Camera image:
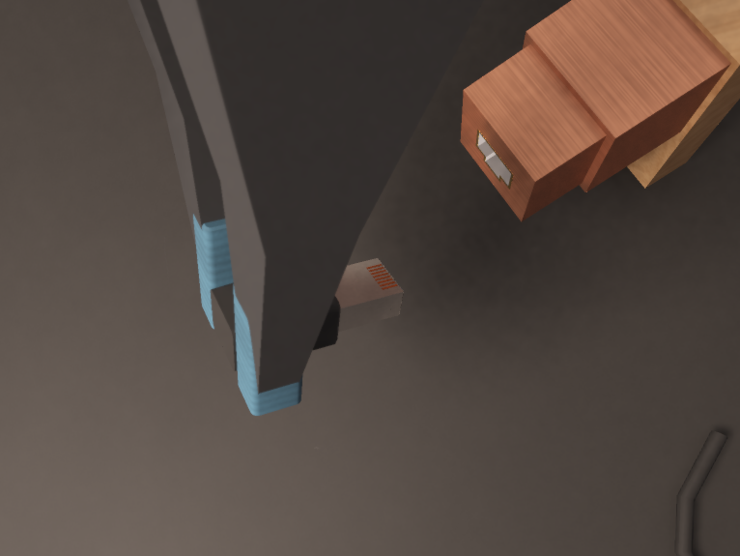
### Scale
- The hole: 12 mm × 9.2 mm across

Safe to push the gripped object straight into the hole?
No. Tilt the gripped object's rear end 17.4° down in the image and 21.9° away from the camera, pivoting on its tip. Twist it 25.2° clockwise, as seen from its rear end. Move the gripped object 11 mm up in the image and 12 mm away from the camera. Then push it straight in.
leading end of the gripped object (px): (389, 286)
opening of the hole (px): (494, 159)
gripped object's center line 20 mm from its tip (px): (302, 308)
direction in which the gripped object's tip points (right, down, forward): [0.94, -0.26, 0.24]
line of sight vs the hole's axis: 74.2°
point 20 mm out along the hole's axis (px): (417, 210)

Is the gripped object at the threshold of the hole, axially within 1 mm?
no
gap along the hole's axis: 35 mm
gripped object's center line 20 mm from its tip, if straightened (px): (310, 336)
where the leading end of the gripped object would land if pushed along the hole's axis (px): (534, 191)
